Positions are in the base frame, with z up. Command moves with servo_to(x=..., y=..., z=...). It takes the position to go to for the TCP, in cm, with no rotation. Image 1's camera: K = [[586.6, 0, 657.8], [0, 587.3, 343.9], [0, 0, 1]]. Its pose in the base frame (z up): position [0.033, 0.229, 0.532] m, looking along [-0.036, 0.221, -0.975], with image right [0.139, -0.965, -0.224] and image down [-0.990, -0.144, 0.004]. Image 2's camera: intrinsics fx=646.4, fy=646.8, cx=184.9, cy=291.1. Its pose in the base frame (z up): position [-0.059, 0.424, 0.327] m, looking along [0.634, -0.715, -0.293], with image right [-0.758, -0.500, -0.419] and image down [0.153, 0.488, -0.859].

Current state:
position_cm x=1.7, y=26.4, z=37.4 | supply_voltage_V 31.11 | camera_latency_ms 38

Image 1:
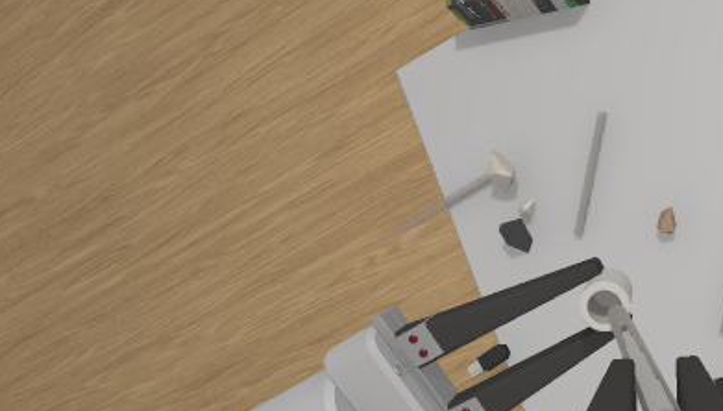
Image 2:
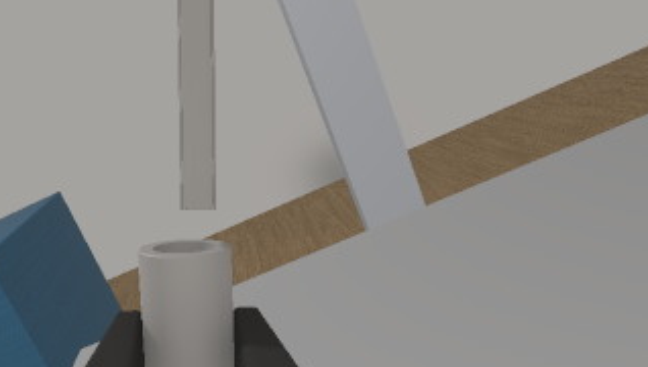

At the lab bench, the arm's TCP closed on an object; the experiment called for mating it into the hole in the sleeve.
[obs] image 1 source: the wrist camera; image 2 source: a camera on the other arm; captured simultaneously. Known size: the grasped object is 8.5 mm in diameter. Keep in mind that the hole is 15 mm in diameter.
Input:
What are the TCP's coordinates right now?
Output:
x=1.7, y=26.4, z=37.4

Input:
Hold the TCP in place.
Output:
servo_to(x=1.7, y=26.4, z=37.4)
